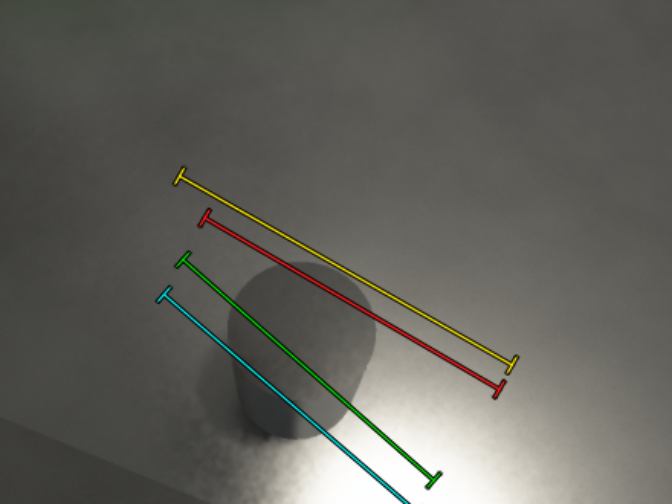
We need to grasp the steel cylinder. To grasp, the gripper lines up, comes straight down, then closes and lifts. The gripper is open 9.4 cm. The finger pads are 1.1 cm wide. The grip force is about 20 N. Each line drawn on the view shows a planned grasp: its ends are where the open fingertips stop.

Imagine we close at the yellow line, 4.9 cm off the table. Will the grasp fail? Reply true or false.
true
